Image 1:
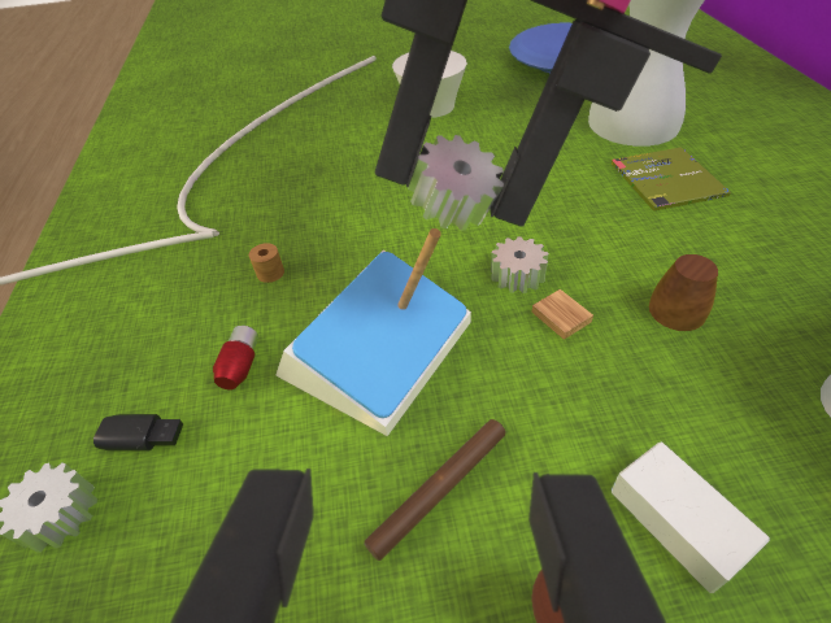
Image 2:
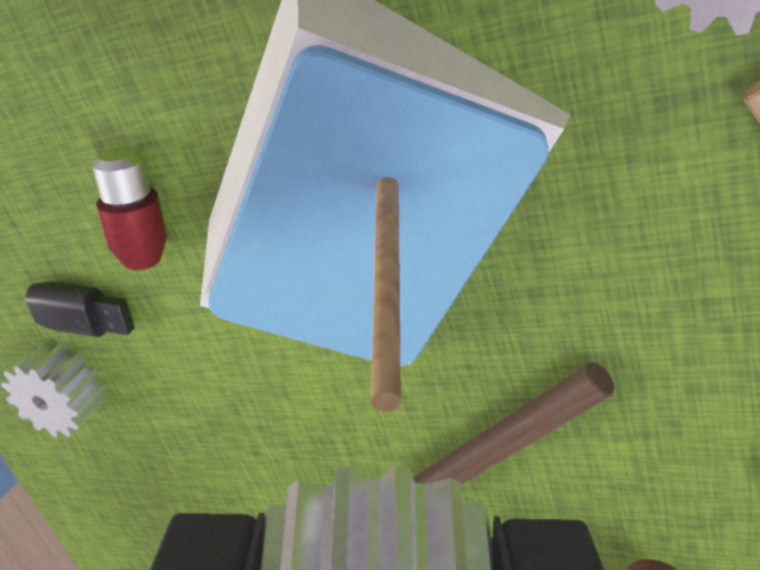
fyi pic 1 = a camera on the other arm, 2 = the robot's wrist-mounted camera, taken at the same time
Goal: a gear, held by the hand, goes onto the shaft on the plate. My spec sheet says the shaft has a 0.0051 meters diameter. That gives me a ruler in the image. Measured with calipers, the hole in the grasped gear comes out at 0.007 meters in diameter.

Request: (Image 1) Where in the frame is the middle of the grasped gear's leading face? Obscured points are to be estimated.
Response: (449, 196)
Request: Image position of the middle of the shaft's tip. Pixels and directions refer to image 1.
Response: (435, 232)
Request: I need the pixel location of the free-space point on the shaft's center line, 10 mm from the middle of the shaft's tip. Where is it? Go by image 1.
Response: (442, 217)
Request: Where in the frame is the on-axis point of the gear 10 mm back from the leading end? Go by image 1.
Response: (457, 178)
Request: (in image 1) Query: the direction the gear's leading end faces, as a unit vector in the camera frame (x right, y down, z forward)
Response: [-0.27, 0.48, 0.84]
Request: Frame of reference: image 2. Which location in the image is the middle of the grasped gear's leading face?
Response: (377, 528)
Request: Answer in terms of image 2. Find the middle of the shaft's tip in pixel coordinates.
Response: (386, 402)
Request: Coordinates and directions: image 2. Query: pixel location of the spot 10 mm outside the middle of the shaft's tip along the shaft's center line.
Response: (385, 452)
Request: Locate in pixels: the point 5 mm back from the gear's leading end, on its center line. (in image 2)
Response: (377, 560)
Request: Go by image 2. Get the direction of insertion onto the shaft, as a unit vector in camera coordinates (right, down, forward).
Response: [0.01, -0.68, 0.73]
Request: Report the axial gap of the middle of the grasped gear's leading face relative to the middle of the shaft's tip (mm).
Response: 22.8
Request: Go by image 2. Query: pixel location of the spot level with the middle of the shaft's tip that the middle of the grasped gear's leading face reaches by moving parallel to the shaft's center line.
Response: (379, 404)
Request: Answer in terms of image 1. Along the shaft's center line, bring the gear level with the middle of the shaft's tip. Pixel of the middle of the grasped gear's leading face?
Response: (432, 233)
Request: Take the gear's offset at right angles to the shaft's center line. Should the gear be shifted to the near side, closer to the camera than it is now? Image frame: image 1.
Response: No
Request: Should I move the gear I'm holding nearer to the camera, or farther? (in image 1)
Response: I should move it farther.
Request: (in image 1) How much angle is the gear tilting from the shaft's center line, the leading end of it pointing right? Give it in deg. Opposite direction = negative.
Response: -1
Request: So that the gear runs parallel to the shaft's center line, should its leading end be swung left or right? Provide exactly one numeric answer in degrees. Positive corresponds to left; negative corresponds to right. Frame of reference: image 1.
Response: -1
